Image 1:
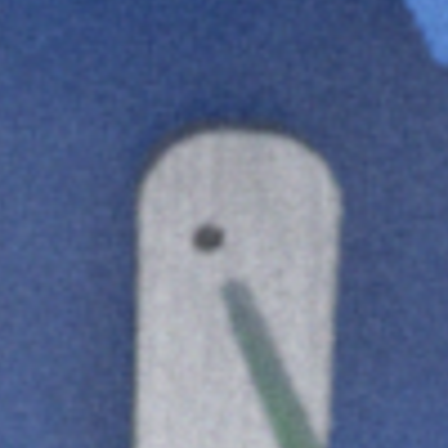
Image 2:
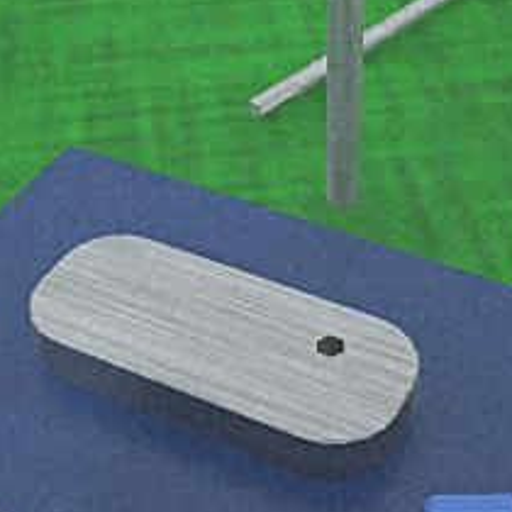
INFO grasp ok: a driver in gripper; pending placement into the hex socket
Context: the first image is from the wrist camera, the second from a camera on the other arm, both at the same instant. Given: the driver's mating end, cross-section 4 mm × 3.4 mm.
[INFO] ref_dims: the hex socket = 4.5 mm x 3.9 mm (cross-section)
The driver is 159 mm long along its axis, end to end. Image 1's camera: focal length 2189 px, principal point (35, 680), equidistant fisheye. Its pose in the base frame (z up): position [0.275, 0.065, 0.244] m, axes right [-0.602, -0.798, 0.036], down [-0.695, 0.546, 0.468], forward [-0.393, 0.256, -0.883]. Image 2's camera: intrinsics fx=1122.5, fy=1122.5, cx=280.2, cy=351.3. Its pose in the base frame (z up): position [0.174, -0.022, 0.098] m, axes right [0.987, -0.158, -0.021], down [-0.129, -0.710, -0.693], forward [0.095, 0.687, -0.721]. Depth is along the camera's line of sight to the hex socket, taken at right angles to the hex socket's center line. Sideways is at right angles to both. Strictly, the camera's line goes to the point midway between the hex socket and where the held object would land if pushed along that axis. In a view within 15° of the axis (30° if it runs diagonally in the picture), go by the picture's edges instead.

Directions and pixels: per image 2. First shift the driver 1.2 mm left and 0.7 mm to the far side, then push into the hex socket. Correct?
Not yet. Turn the driver 17 degrees clockwise, as seen from its tail end. Then make that move, and slide it straight in.
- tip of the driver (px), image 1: (234, 293)
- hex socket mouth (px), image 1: (207, 238)
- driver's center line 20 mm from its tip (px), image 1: (259, 351)
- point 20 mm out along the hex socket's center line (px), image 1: (226, 286)
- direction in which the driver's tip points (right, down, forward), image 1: [-0.05, -0.47, 0.88]
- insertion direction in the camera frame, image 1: [-0.04, -0.47, 0.88]
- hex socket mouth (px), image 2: (330, 346)
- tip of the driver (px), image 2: (342, 200)
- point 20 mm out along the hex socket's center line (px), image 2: (332, 238)
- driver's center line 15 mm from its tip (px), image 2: (344, 97)
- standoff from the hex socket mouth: 26.7 mm
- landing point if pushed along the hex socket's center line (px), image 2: (339, 349)
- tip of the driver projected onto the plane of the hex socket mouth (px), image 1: (208, 227)
